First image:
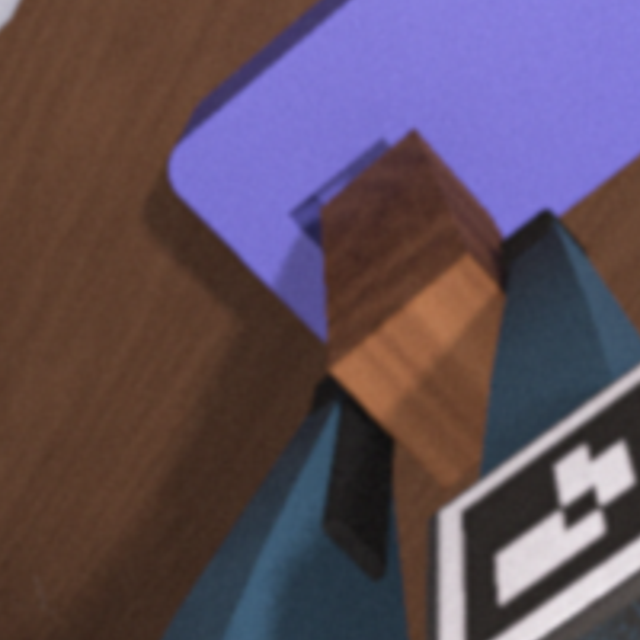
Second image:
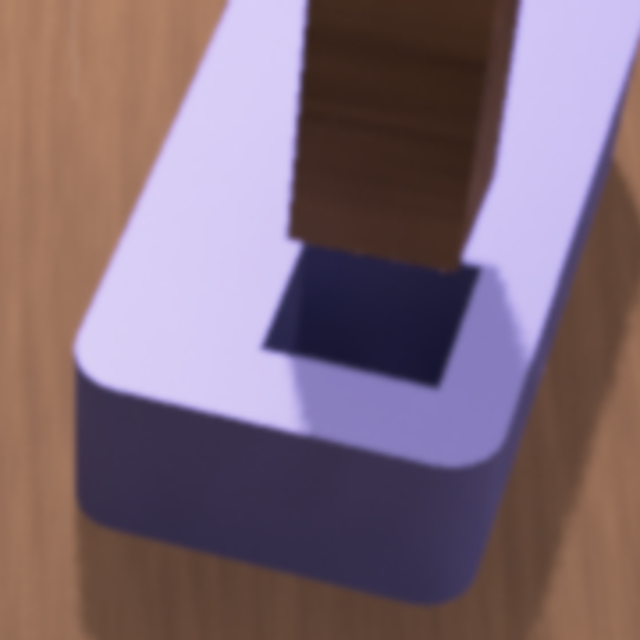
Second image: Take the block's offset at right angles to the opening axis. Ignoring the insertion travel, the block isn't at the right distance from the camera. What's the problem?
It's too far from the camera.
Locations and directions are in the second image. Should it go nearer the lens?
Yes
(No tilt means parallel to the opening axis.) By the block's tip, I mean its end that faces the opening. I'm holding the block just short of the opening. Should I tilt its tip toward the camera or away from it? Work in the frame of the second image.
Away from the camera.
